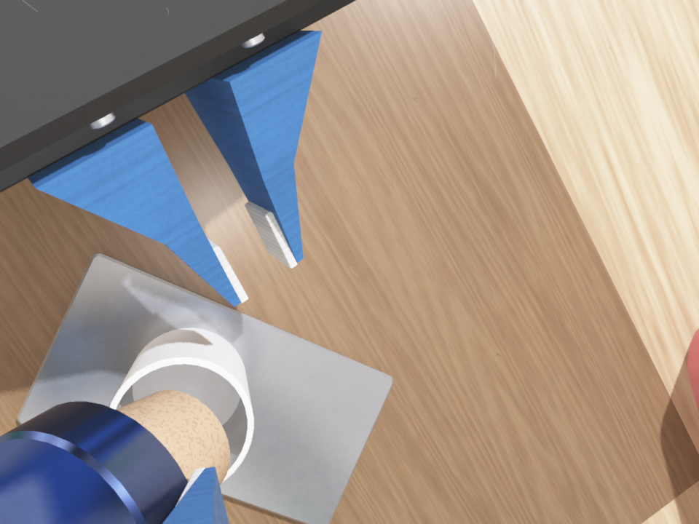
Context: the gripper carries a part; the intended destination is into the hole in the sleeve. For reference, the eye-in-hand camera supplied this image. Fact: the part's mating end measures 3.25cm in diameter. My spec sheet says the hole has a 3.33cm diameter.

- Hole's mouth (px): (181, 428)
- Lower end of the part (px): (180, 443)
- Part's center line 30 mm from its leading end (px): (89, 518)
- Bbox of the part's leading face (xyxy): [133, 390, 230, 494]
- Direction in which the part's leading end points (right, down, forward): [0.34, -0.22, 0.91]
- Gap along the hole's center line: 7.7 mm
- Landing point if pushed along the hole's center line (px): (182, 432)
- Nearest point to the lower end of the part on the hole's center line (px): (179, 439)
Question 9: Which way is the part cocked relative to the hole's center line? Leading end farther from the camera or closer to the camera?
Closer
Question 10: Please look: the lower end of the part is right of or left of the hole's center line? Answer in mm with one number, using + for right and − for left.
+0.4
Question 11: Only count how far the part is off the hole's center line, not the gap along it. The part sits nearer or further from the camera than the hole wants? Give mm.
Further, 0.9 mm.
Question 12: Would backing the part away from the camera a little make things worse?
Yes
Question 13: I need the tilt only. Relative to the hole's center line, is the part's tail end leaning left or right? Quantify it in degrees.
Left, 30°
